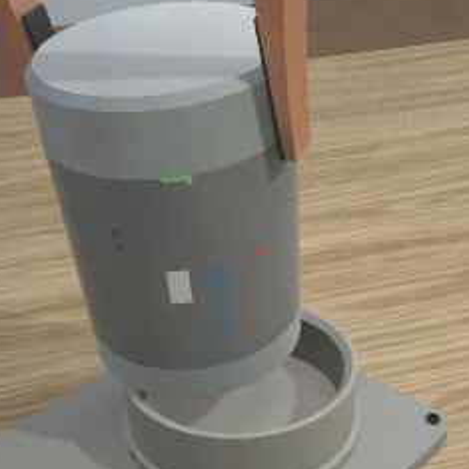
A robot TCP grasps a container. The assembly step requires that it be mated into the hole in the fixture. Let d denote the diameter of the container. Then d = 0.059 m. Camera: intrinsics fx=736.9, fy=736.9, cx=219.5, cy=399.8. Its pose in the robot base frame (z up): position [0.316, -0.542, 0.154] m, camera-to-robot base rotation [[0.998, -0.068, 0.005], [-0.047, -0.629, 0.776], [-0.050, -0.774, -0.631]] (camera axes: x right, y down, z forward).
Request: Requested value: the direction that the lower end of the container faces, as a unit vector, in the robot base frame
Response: [0.04, 0.09, -0.99]
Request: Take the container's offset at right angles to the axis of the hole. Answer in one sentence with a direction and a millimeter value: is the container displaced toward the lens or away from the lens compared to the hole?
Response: It is displaced 9 mm away from the lens.
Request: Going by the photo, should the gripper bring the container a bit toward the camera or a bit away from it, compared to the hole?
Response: A bit toward the camera, 9 mm.
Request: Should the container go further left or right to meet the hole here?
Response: right
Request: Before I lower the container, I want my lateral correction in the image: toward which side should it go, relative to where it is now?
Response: The right.
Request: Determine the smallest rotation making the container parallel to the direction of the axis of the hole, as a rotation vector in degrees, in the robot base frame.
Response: [-5, 3, 0]
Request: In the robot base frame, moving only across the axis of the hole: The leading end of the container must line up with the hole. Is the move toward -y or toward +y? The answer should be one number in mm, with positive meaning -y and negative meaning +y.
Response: +9
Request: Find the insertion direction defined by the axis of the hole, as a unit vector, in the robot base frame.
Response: [0.00, 0.00, -1.00]
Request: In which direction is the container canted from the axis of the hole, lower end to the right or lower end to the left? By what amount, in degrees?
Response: 2 deg right
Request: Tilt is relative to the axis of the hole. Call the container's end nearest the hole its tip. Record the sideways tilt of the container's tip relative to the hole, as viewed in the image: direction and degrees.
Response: Right, 2°
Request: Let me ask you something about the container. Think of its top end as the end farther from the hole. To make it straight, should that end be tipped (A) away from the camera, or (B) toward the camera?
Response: A
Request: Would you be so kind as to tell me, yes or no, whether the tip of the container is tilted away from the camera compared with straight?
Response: Yes
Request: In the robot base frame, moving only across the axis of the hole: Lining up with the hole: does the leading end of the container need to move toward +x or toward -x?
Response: +x
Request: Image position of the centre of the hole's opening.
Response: [238, 359]
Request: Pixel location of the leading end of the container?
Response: [199, 332]
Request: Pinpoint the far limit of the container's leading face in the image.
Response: [196, 277]
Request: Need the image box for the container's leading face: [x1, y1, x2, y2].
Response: [105, 276, 293, 398]
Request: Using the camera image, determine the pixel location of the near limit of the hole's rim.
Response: [245, 428]
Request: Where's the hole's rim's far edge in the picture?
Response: [233, 303]
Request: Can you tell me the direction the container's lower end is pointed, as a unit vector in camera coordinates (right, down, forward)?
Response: [0.09, 0.71, 0.70]
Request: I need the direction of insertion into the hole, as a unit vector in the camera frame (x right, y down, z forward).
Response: [0.05, 0.77, 0.63]
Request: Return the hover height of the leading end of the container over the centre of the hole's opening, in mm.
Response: 4
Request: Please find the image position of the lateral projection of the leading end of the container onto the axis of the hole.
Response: [238, 346]
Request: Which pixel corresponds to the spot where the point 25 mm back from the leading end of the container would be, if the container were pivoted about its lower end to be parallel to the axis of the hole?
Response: [192, 255]
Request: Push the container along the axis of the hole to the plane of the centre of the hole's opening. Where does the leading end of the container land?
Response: [200, 344]
